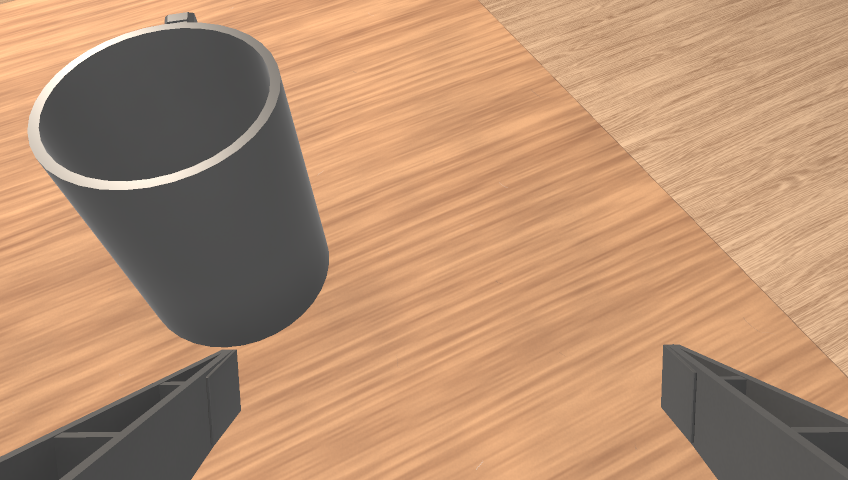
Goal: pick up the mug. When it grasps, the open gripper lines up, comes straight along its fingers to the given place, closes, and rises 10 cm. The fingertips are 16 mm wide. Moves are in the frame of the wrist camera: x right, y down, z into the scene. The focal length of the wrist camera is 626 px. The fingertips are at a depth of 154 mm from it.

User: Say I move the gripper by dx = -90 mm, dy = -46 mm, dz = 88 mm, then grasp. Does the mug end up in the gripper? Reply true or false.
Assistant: true

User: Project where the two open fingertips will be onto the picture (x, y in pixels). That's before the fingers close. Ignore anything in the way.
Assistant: (75, 212) and (341, 207)

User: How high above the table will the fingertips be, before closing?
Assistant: 54 mm

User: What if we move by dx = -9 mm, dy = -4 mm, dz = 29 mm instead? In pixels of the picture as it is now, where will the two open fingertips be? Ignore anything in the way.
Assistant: (239, 344) and (594, 340)

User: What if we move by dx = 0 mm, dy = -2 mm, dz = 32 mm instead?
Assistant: (272, 348) and (621, 344)

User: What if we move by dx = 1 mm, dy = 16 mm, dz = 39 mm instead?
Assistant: (279, 401) and (616, 398)

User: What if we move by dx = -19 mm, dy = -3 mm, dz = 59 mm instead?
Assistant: (233, 334) and (538, 330)
